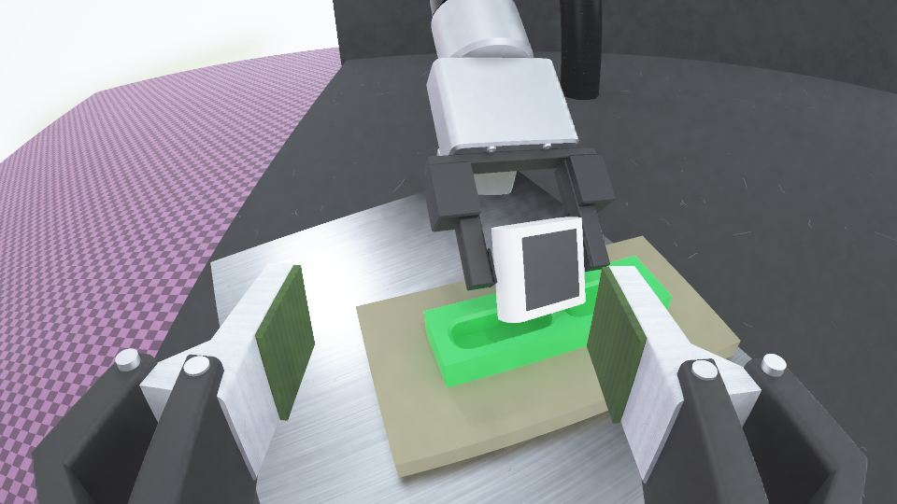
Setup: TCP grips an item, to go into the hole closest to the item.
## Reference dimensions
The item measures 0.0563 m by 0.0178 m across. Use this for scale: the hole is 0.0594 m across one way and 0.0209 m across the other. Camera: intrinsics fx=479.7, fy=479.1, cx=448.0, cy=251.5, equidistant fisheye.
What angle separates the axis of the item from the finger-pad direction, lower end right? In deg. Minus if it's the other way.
0.0
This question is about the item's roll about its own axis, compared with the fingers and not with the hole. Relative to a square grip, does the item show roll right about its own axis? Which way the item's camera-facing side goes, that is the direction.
yes
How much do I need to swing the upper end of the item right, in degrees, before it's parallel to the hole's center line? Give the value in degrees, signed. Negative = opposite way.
+7.6
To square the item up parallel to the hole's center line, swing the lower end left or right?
left
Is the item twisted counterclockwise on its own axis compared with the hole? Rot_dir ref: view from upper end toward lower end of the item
yes
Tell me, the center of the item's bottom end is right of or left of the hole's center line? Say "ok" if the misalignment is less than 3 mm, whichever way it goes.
right
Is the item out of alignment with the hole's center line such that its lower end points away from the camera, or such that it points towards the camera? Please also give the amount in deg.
29.2° towards
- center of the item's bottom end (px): (543, 309)
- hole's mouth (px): (502, 322)
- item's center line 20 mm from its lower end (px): (541, 274)
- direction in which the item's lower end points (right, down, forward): [0.09, 0.99, 0.14]
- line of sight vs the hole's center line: 43.2°
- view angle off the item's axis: 74.1°
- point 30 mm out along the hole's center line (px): (504, 283)
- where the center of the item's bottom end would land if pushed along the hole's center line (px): (542, 323)
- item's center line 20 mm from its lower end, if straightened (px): (546, 282)
